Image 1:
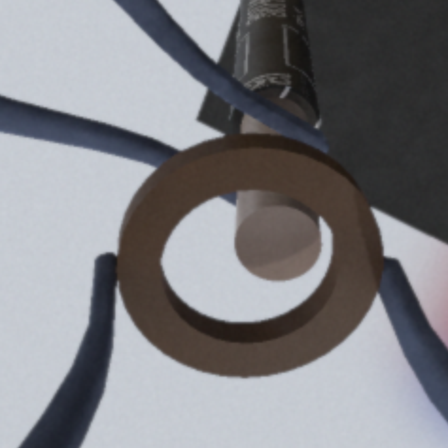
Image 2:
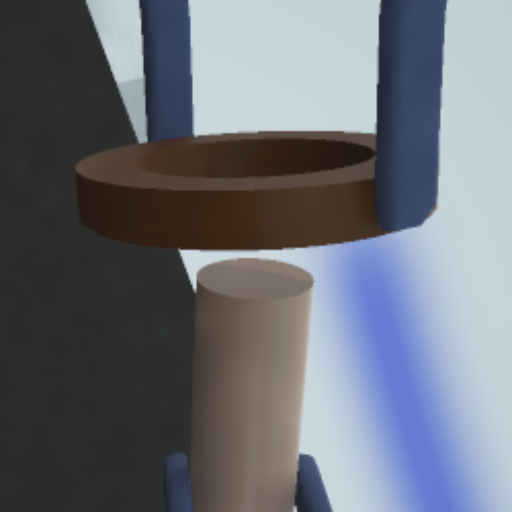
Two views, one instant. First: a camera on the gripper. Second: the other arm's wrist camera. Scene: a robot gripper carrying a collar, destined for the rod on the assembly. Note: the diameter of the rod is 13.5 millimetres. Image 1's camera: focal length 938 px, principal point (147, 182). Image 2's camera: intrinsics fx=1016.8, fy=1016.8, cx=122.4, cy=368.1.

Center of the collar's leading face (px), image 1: (246, 250)
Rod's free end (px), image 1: (277, 244)
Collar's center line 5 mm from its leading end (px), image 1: (249, 268)
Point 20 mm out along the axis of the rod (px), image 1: (279, 315)
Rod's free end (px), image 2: (254, 277)
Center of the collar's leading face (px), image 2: (254, 208)
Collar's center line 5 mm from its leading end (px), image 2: (253, 160)
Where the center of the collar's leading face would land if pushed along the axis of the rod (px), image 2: (248, 298)
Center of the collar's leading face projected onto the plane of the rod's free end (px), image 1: (247, 217)
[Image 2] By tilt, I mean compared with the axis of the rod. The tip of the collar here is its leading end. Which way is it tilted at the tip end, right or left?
right
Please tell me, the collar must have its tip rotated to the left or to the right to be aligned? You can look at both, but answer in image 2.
To the left.
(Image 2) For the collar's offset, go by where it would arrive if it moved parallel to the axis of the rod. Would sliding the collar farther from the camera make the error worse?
No
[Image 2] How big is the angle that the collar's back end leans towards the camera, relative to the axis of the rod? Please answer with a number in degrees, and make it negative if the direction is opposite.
-5
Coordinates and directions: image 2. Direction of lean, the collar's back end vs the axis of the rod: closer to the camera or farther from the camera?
Farther
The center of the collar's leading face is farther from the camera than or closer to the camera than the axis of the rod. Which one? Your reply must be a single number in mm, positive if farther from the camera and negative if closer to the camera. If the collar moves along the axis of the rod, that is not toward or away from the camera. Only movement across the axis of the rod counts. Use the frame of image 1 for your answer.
-4.7
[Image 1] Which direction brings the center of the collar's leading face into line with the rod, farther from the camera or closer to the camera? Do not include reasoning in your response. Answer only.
Farther
